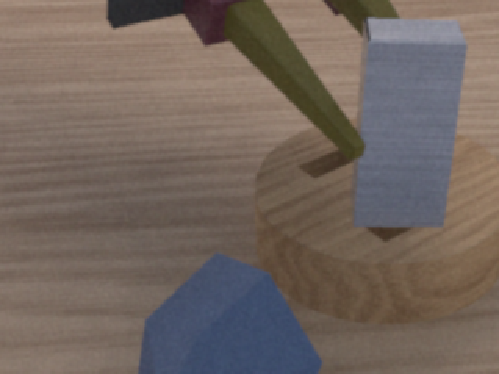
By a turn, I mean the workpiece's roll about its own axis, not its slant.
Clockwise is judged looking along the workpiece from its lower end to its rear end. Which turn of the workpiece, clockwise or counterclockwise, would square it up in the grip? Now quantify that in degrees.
clockwise, 29°
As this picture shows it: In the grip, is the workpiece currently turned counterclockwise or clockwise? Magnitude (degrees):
clockwise, 29°
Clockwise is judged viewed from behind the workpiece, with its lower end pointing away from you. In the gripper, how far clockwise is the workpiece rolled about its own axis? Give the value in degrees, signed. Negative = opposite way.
29
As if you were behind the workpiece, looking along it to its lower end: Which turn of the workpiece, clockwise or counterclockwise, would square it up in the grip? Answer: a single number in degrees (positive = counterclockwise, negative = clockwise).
29
